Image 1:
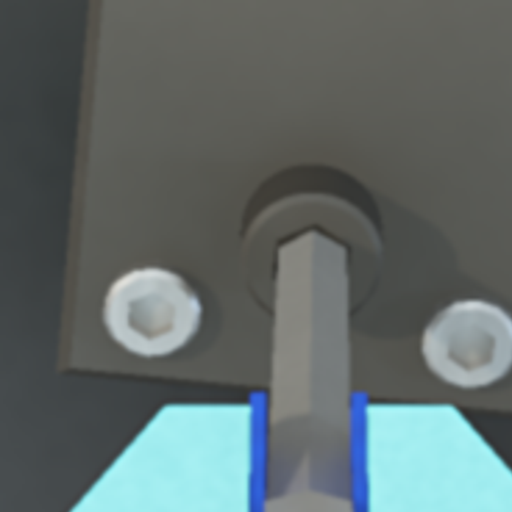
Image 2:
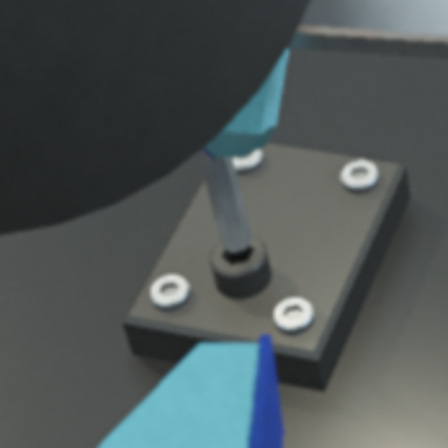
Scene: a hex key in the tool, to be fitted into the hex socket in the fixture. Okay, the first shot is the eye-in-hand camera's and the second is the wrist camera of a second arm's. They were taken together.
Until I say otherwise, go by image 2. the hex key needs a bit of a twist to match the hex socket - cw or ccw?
cw

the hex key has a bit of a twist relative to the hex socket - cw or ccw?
ccw

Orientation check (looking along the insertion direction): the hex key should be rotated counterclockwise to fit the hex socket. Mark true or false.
False
